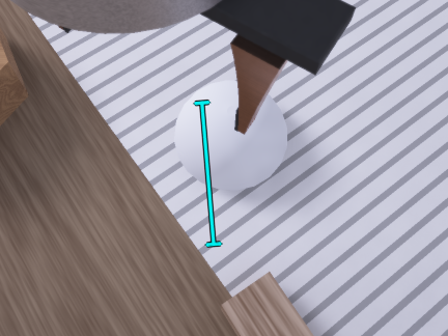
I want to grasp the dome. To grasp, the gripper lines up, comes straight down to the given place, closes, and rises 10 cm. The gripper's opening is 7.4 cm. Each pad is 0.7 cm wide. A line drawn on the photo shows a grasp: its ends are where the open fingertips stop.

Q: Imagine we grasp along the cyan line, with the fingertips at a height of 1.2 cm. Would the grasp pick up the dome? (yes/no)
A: no
